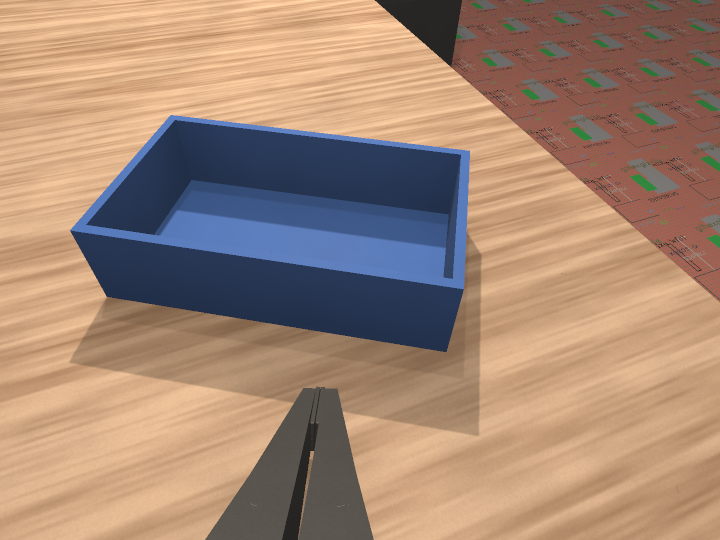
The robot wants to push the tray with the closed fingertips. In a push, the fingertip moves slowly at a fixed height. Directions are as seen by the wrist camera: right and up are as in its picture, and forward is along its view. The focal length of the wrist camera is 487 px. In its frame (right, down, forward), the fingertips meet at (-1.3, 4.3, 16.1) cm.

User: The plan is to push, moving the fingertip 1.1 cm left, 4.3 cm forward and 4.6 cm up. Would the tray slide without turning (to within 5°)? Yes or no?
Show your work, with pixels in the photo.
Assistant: The push goes from (320, 399) to (301, 261).
In the photo, it goes mostly up.
The center of mass is at (295, 230).
The push's line passes through the center of mass.
Pushing up, through the center of mass, slides it with almost no turn.
Answer: Yes

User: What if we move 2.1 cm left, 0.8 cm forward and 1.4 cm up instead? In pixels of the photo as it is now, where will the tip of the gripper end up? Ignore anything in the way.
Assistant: (263, 351)

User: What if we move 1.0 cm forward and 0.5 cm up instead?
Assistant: (323, 378)

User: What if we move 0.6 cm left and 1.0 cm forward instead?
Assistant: (305, 391)
